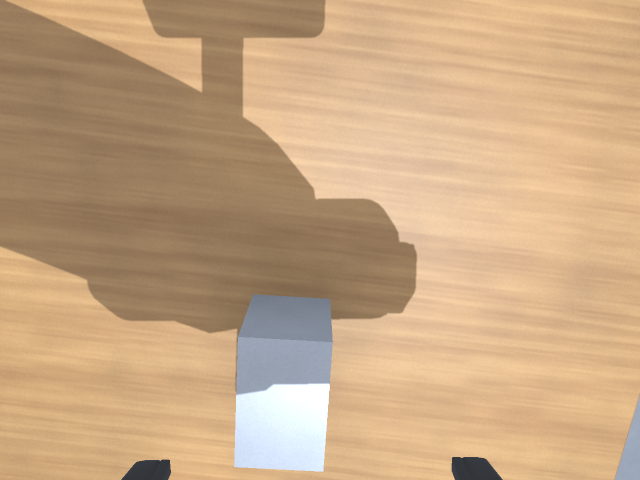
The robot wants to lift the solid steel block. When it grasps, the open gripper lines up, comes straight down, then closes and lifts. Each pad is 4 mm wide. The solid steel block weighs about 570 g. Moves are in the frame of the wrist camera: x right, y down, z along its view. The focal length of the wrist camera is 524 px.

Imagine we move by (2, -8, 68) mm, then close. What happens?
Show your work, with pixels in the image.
Open fingertips: (224, 374) and (415, 372)
Their height above the table: 18 mm
Way in: clear.
The fingers overlap it by 26 mm from their tips.
Width at the pads: 32 mm
Once gripped, the pads press on it head-on.
Weight: about 570 g
Center of mass: (285, 376), 1 mm horizontally from the middle of where it's gripped
The pads can hold that.
Answer: It's held firmly, and lifts cleanly.
